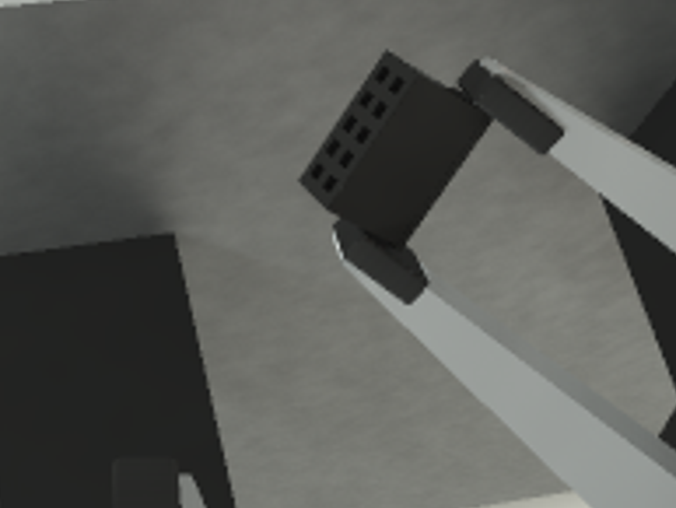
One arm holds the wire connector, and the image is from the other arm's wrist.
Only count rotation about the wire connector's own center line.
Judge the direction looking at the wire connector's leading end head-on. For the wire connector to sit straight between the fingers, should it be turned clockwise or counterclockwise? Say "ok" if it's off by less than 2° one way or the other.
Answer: Clockwise
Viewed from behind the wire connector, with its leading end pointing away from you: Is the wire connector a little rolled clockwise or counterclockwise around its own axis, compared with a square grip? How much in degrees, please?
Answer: 5° clockwise
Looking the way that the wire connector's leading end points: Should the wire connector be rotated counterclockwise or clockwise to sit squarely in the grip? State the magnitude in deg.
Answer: 5° counterclockwise
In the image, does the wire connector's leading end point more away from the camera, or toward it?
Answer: Toward
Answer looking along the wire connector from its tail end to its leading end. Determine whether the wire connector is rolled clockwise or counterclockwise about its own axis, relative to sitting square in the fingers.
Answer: Clockwise
